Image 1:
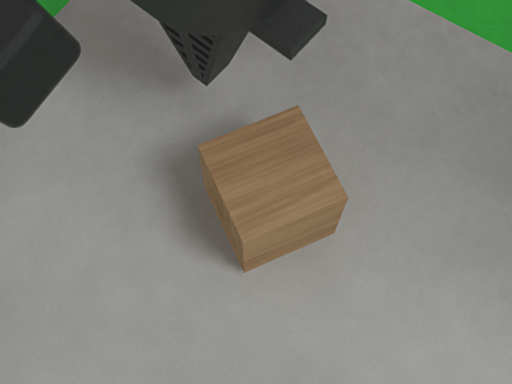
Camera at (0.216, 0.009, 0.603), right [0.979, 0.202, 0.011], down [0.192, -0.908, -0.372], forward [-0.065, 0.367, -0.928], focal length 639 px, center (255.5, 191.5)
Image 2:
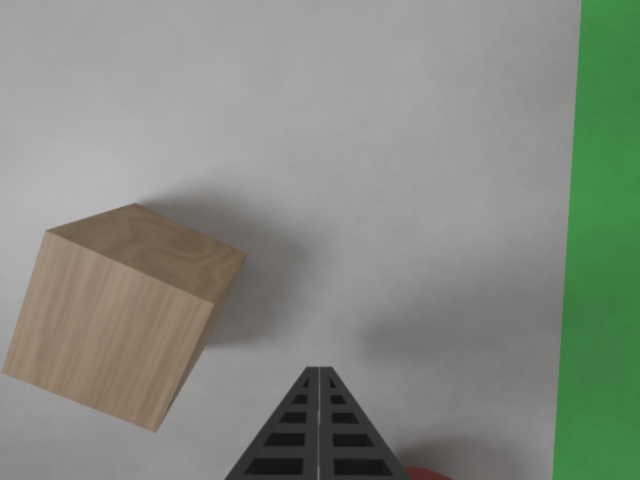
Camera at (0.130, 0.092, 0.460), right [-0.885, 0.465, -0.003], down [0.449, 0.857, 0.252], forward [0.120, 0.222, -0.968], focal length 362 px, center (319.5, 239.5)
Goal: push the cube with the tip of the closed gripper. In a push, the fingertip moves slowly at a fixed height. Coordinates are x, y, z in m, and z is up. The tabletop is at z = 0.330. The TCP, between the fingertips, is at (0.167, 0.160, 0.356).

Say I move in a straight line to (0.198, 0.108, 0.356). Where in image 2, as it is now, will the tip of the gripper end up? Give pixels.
(150, 298)

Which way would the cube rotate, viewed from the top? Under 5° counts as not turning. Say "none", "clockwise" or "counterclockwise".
counterclockwise

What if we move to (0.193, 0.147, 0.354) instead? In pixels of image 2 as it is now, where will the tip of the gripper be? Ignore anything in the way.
(231, 384)

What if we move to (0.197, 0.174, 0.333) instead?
(271, 404)

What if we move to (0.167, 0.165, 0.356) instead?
(326, 398)

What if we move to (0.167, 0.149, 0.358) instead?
(304, 364)

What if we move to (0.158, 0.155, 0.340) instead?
(334, 339)
